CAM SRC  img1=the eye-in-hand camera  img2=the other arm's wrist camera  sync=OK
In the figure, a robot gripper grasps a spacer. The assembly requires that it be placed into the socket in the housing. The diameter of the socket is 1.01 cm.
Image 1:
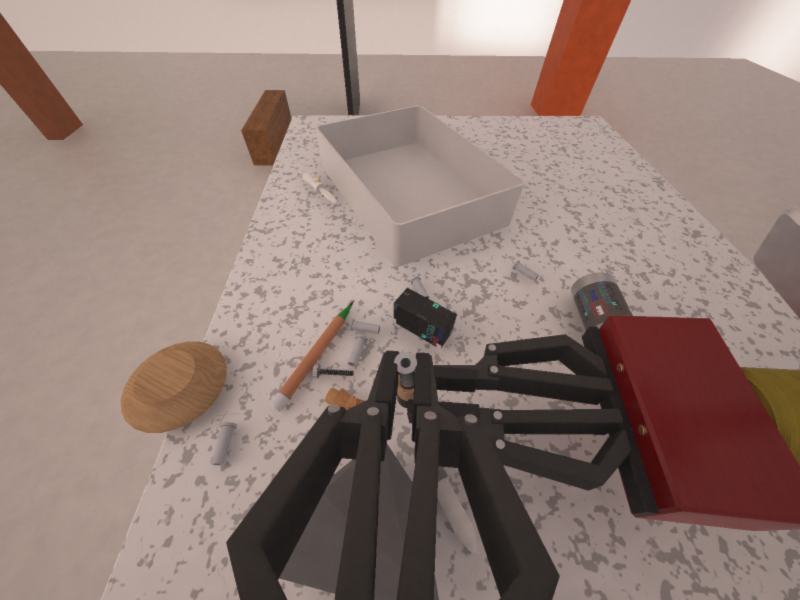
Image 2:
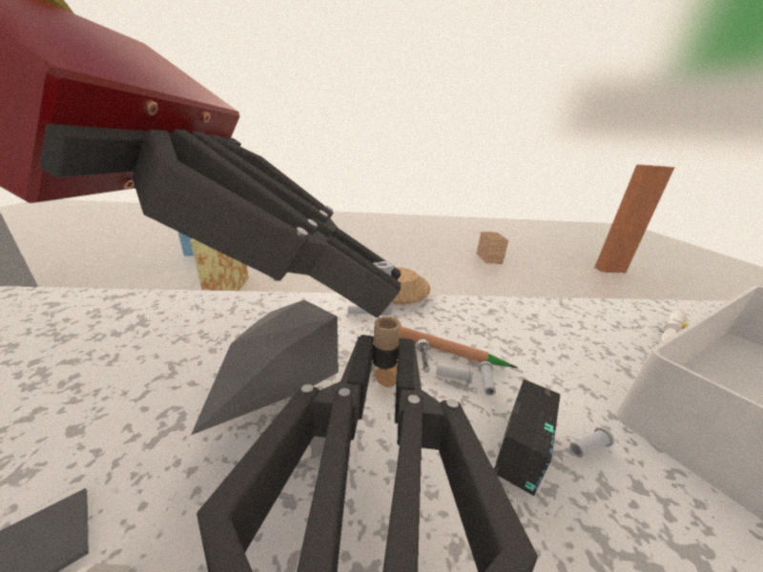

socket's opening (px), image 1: (408, 380)
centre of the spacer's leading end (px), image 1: (408, 379)
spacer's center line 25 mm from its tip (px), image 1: (405, 364)
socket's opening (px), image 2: (387, 322)
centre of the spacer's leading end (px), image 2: (384, 312)
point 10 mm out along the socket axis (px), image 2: (389, 306)
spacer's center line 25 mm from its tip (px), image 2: (382, 268)
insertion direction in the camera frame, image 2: [-0.06, 0.91, 0.42]
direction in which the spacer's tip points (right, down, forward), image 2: [0.05, 0.93, 0.37]
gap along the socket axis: 6.0 mm
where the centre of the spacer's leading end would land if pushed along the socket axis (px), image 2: (384, 322)
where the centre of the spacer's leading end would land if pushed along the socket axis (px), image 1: (407, 384)
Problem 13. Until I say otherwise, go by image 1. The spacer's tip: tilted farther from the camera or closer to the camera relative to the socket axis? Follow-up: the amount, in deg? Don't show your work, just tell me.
farther, 6 degrees
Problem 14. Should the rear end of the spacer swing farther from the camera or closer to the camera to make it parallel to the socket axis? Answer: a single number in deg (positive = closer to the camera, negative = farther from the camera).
-6
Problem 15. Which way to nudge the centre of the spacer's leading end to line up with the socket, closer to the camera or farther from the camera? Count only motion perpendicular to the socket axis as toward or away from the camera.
farther
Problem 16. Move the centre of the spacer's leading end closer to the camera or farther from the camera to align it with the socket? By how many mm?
farther, 2.0 mm
